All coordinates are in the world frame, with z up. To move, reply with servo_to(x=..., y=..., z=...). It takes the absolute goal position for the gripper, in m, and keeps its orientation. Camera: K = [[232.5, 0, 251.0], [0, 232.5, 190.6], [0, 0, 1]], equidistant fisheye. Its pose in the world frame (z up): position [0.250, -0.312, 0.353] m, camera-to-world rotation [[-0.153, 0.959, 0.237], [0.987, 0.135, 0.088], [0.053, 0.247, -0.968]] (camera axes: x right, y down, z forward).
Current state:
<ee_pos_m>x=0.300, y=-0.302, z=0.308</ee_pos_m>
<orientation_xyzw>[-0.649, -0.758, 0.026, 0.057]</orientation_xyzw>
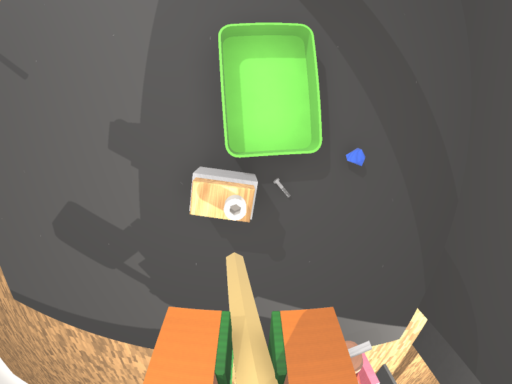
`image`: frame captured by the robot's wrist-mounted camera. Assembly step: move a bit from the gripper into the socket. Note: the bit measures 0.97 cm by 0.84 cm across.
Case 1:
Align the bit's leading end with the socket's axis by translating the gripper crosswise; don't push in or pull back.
servo_to(x=0.301, y=-0.303, z=0.308)

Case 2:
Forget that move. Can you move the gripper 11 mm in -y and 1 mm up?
servo_to(x=0.300, y=-0.313, z=0.309)
